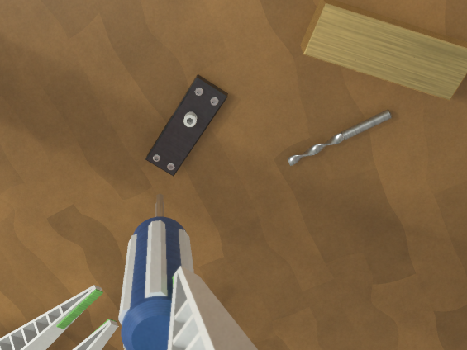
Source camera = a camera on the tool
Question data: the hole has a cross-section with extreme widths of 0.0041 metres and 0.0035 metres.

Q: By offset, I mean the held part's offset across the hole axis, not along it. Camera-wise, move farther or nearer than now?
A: Nearer
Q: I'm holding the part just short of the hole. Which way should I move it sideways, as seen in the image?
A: Right.
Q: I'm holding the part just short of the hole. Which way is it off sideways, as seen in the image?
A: Left.
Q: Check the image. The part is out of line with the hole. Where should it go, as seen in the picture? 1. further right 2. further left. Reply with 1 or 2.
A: 1
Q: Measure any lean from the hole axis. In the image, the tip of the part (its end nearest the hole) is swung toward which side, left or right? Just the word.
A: left
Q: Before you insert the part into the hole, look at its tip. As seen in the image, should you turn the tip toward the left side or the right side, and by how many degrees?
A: The right side, 5 degrees
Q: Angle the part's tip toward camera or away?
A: toward
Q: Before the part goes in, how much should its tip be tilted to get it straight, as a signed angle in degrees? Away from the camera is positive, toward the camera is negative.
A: -11°
